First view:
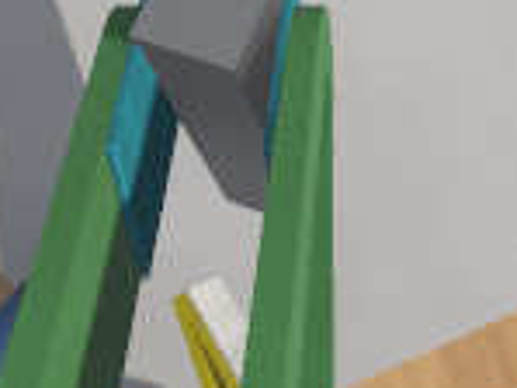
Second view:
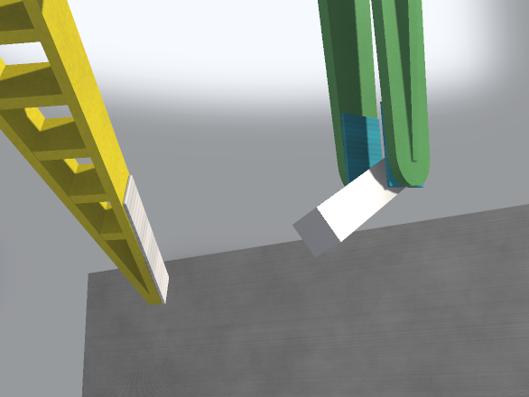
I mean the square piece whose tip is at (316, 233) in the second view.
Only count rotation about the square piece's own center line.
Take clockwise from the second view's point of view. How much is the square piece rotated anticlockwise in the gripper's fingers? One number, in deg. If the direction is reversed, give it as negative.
20
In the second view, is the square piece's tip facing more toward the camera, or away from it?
toward
